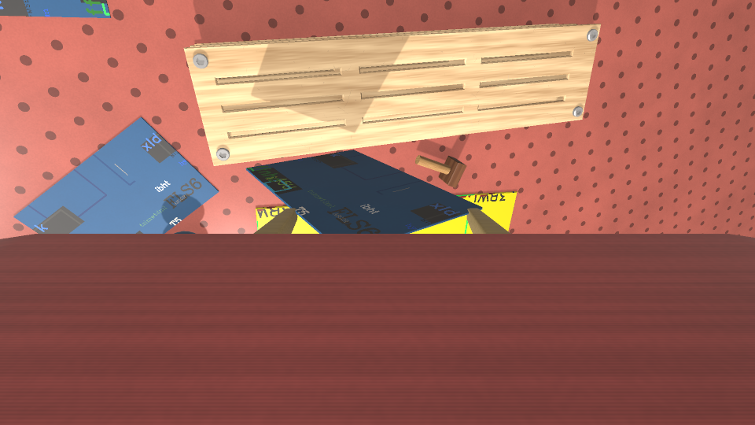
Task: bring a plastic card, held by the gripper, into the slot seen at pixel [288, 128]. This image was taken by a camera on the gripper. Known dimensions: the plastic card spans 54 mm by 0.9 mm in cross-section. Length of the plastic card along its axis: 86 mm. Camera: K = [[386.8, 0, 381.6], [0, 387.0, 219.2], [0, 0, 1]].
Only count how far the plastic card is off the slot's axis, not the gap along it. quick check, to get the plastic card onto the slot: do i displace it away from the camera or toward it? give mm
toward the camera, 11.8 mm

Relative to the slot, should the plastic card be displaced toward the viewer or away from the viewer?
Toward the viewer

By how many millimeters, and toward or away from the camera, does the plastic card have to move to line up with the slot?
11.8 mm toward the camera.

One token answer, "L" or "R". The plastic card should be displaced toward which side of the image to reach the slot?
L

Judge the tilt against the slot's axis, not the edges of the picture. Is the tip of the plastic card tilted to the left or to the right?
The tip is tilted to the left.

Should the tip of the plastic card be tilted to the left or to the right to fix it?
The tip should be tilted to the right.

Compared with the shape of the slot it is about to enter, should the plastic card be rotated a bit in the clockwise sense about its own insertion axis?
No

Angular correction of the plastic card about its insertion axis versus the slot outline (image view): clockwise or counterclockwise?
counterclockwise
